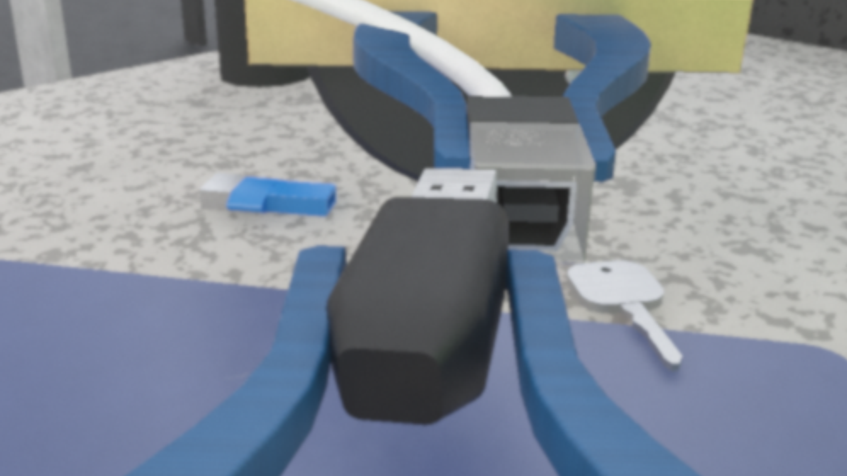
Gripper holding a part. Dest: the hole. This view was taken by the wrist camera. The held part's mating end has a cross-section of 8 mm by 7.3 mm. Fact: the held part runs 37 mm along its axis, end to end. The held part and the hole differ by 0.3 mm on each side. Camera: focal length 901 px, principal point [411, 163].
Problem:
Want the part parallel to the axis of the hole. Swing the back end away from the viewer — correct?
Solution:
yes

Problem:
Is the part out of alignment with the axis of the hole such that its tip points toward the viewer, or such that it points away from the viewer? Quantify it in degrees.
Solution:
4° away

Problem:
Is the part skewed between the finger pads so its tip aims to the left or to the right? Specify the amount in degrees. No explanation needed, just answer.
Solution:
10° right

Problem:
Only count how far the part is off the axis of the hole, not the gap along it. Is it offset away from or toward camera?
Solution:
Toward

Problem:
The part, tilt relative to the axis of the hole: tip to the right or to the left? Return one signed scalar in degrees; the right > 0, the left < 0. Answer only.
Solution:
+10

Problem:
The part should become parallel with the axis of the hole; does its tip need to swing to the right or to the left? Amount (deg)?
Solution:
10° left

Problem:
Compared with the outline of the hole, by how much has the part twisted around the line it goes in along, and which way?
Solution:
Anticlockwise, 4°.

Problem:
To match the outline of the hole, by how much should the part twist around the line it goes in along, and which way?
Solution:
Clockwise, 4°.
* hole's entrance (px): [531, 216]
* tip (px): [461, 198]
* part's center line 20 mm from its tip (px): [430, 281]
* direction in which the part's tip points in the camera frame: [0.20, -0.36, 0.91]
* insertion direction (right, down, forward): [0.03, -0.41, 0.91]

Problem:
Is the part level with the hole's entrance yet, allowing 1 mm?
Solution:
yes
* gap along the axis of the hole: 0.10 cm
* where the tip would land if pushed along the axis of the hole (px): [461, 194]
